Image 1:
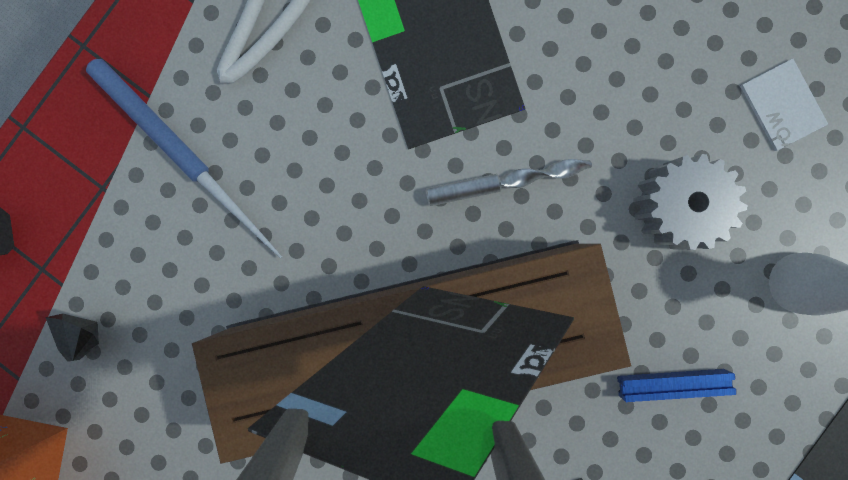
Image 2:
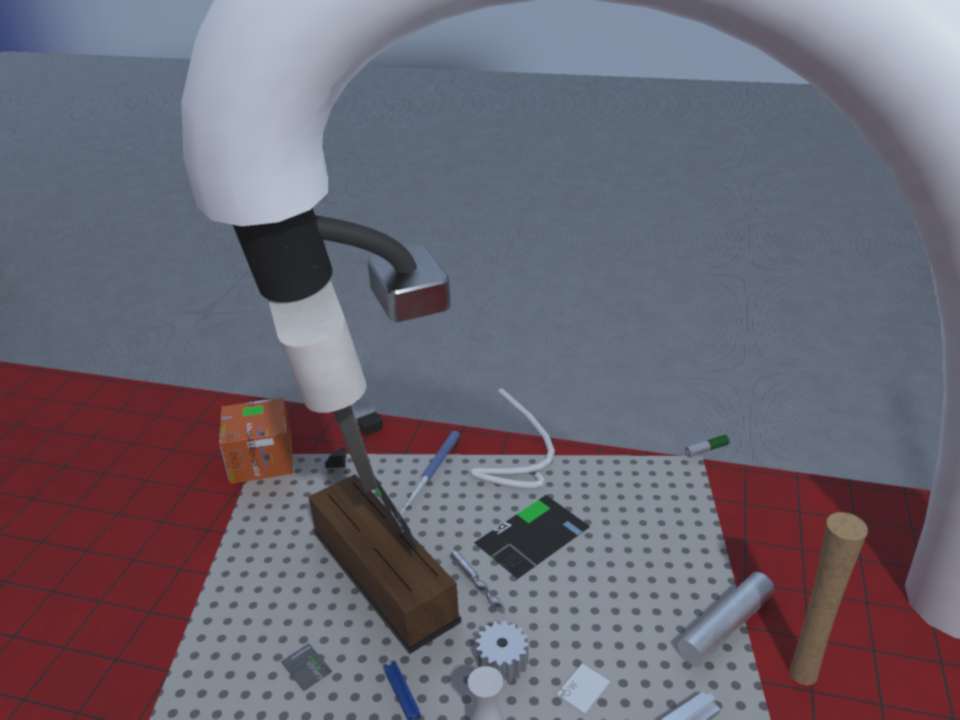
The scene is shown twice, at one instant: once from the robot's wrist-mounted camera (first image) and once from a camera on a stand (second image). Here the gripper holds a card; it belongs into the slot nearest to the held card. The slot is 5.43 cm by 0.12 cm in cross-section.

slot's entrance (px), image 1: [493, 291]
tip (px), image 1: [493, 301]
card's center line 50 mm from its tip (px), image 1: [421, 379]
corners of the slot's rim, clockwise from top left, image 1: [422, 306], [564, 272], [564, 275], [423, 309]
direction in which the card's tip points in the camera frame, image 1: [0.48, -0.33, 0.81]
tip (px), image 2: [413, 540]
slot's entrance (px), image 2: [418, 554]
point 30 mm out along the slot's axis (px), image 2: [415, 526]
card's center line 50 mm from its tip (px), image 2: [378, 487]
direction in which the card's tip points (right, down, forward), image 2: [0.51, 0.84, 0.21]
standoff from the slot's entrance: 1.5 cm
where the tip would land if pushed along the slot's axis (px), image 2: [414, 554]
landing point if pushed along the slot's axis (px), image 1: [490, 297]
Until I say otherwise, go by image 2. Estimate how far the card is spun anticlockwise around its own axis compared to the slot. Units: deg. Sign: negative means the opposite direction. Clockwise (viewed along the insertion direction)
-18
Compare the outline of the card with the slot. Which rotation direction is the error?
Clockwise
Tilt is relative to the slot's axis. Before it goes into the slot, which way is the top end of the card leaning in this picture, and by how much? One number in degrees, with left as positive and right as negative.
26°
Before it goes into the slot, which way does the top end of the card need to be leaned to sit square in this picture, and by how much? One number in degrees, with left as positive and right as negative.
-26°
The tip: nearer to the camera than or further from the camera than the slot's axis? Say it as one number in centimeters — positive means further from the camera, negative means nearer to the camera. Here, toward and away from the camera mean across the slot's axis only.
0.1
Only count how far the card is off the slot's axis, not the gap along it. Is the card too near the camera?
No
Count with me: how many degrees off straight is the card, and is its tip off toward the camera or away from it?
24 degrees, toward the camera.
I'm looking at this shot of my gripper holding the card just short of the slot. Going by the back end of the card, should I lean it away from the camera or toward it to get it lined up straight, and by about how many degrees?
Toward the camera, 24°
